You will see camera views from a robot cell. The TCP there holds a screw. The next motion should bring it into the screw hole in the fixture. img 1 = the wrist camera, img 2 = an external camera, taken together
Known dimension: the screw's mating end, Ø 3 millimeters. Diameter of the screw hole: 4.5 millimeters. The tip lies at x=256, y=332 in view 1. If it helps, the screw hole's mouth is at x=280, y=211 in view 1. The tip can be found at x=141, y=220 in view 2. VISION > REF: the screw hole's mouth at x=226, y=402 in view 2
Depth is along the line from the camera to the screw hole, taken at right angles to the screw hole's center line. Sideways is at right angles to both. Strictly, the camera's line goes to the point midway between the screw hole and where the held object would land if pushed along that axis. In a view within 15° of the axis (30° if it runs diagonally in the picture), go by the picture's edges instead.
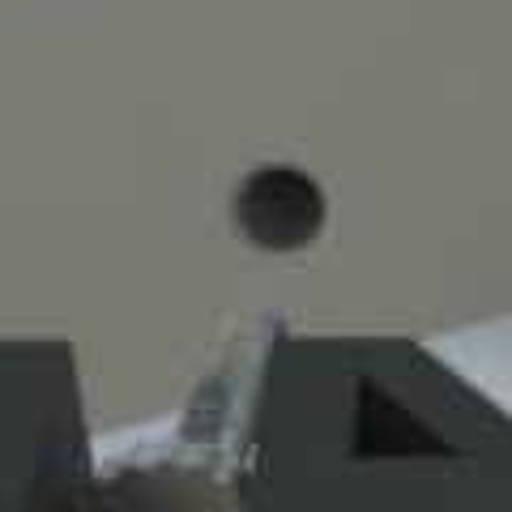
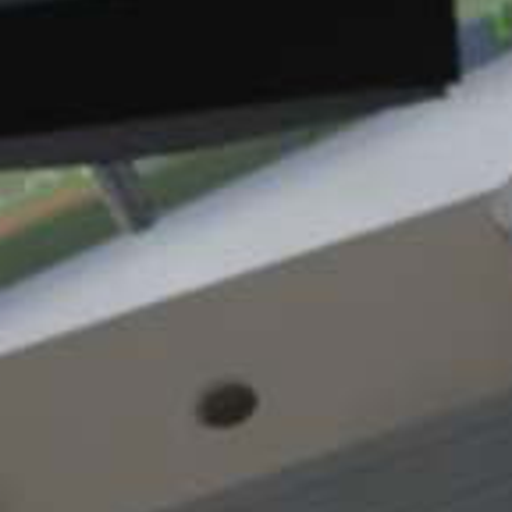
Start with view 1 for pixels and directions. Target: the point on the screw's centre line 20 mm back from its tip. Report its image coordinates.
x=195, y=487

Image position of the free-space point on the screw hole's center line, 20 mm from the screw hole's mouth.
x=239, y=297

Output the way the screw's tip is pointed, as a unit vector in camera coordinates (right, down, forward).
[0.02, -0.34, 0.94]

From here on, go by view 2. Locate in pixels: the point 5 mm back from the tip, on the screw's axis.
x=115, y=175

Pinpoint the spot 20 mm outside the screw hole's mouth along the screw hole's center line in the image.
x=139, y=225

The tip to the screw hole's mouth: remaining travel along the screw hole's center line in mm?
21.7 mm

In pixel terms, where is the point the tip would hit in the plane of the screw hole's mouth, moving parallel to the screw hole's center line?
x=236, y=412

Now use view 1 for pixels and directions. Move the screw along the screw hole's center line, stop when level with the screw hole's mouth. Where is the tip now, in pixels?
x=298, y=234

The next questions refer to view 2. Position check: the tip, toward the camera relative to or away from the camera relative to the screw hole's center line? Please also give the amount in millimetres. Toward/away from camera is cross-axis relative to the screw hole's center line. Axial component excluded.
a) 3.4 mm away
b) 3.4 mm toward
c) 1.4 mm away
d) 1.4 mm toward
d

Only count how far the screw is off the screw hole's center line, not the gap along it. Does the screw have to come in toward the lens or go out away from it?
out

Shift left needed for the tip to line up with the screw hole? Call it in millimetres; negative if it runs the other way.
0.3

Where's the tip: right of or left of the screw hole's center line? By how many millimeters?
Right, 0.3 mm

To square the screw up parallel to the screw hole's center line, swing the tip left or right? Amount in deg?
Left, 2.1 deg

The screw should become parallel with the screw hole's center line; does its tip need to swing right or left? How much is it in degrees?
Left, 2.1 deg

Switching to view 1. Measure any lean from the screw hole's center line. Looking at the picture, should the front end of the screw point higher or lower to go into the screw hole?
lower
